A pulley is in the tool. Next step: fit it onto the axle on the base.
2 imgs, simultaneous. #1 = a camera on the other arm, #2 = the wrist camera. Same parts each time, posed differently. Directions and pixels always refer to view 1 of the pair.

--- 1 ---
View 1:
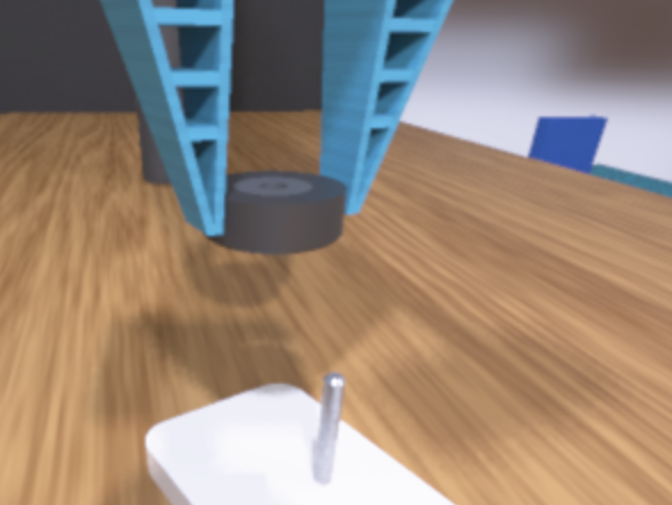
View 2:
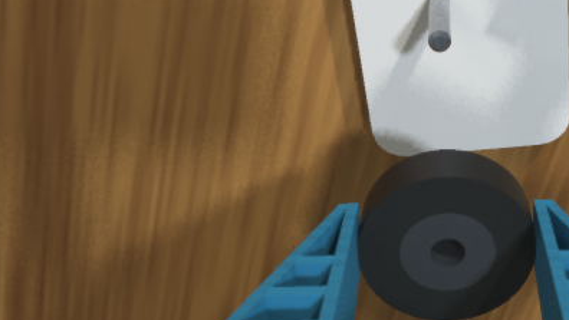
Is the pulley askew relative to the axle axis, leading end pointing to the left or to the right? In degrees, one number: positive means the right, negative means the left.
1
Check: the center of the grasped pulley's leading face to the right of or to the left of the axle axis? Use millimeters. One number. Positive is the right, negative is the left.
-18

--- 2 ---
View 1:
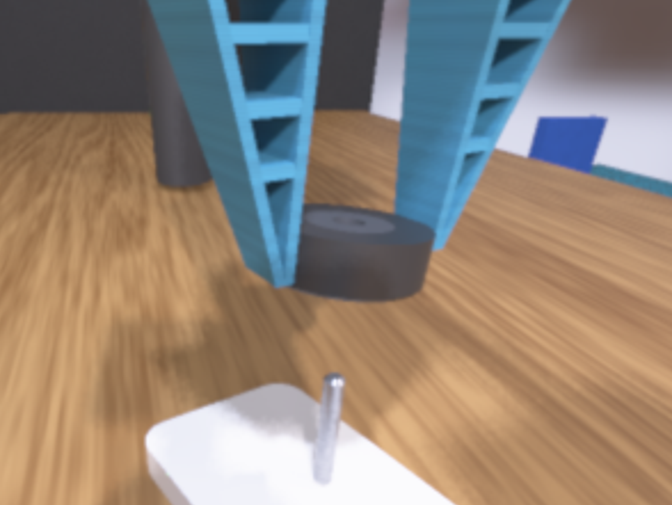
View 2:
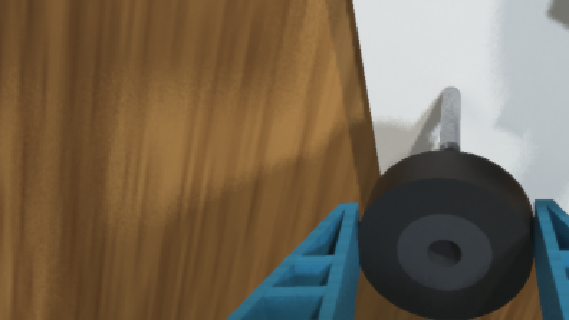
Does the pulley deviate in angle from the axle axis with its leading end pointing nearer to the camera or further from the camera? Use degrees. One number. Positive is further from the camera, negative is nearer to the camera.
-4
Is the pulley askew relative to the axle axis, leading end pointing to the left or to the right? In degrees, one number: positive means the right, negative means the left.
-3
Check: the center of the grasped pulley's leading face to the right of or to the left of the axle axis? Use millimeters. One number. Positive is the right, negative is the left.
-2

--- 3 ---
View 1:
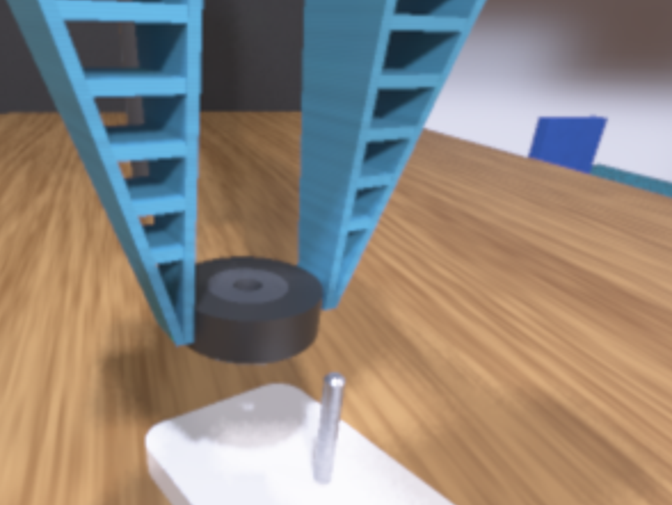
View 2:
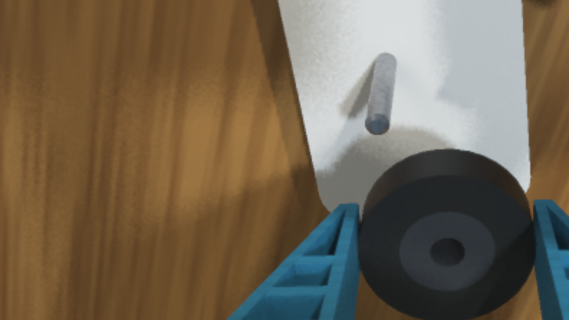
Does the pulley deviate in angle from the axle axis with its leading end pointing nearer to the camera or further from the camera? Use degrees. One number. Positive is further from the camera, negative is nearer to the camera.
2
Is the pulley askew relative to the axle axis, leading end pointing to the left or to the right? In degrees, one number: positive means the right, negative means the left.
-1
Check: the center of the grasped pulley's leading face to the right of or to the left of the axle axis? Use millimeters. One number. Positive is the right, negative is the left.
-22

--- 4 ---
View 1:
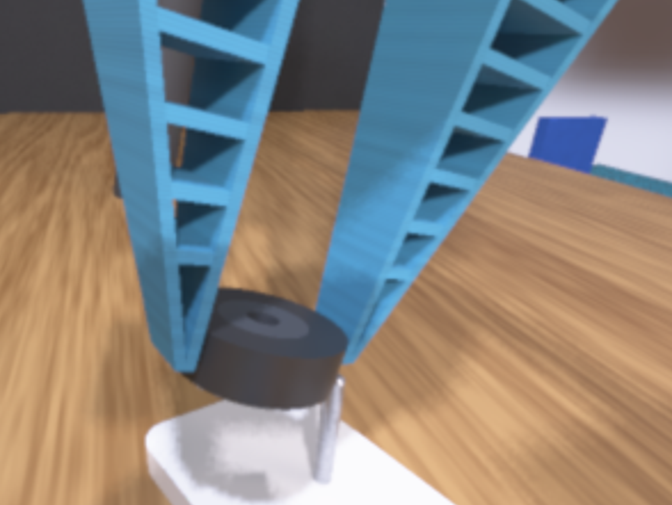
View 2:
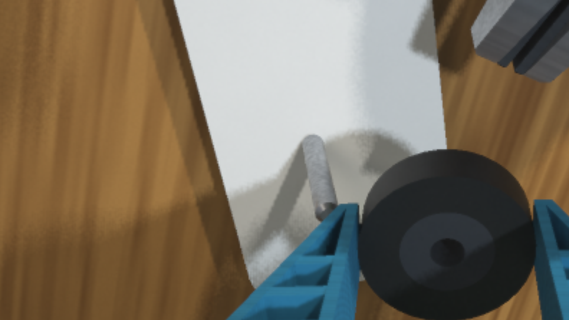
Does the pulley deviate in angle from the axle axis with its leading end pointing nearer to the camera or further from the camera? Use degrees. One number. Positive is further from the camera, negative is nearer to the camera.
-8
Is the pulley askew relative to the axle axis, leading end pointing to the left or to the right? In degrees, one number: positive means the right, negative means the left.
-11
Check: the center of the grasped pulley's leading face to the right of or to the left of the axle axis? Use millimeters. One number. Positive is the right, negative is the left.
-19

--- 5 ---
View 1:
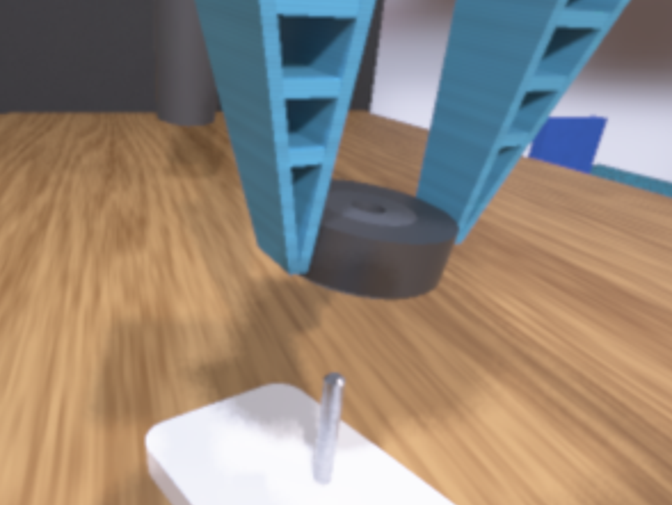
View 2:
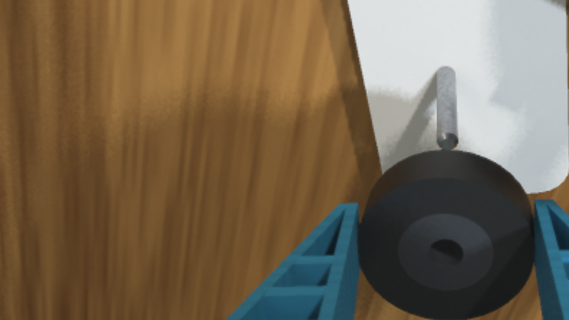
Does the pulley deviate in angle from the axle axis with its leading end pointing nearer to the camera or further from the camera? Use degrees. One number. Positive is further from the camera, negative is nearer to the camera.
2
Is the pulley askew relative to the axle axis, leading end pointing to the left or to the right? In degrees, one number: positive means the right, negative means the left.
-8
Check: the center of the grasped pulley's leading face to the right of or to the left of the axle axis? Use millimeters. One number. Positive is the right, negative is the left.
1

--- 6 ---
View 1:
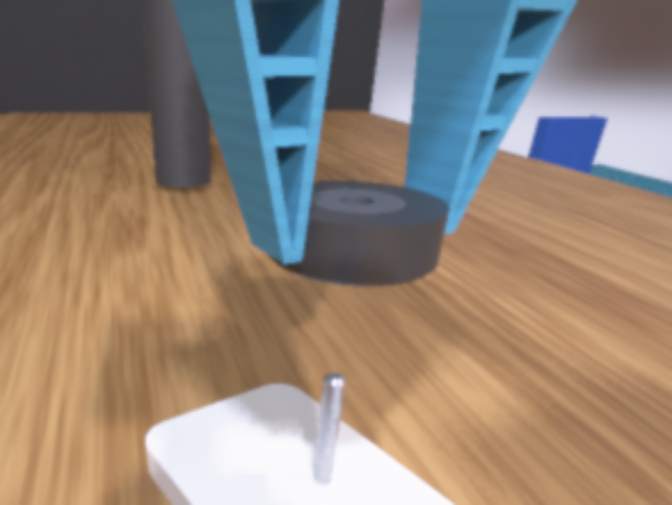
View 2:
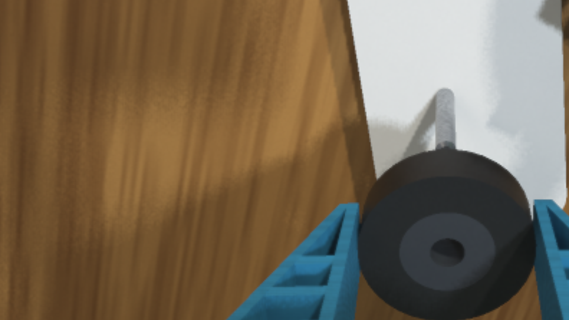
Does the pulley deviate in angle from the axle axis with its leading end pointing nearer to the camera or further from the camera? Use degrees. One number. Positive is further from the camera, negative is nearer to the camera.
0
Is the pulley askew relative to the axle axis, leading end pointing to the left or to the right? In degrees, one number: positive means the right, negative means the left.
0
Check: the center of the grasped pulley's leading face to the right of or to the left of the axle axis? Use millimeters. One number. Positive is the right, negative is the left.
0
